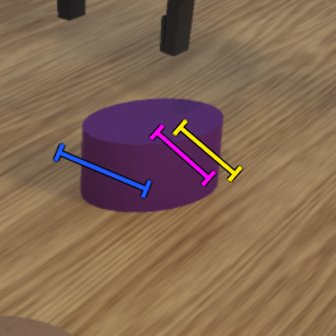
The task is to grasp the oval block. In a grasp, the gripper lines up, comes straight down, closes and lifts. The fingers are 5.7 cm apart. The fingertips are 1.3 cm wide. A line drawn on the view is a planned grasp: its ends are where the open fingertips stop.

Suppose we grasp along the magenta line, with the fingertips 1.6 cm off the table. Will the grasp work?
Yes
